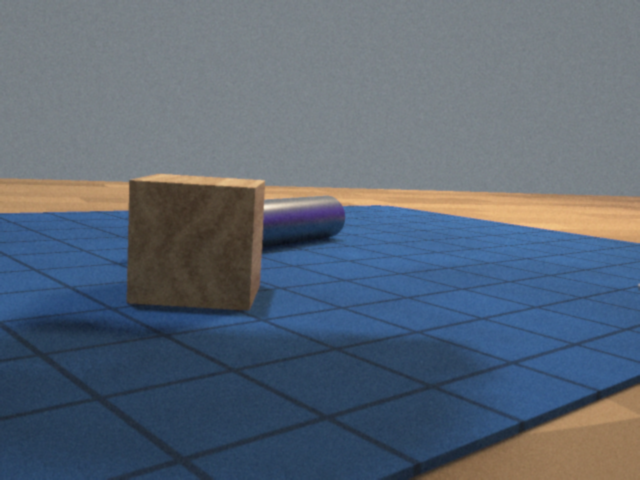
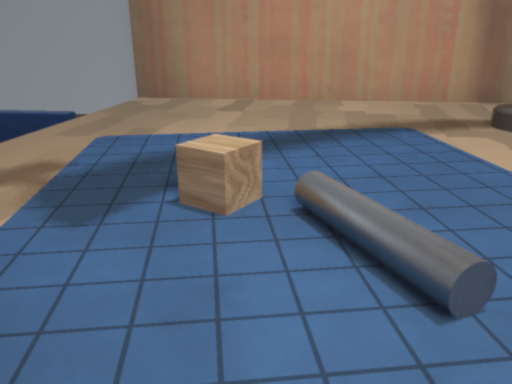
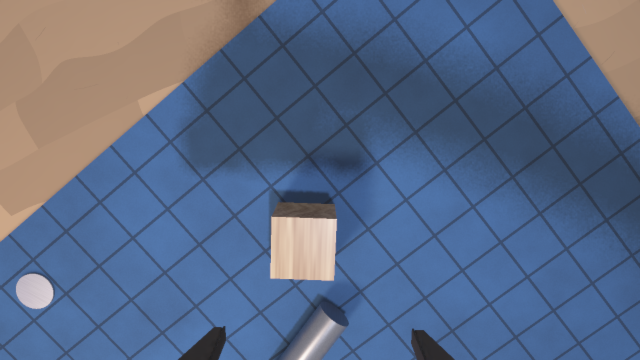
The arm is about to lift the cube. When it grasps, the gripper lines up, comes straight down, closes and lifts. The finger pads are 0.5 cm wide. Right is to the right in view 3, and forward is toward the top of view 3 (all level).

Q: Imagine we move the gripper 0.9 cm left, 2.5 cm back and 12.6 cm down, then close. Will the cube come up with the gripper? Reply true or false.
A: true

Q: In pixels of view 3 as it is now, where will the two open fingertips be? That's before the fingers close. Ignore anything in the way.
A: (257, 264) and (354, 265)

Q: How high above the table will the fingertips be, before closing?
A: 2.0 cm
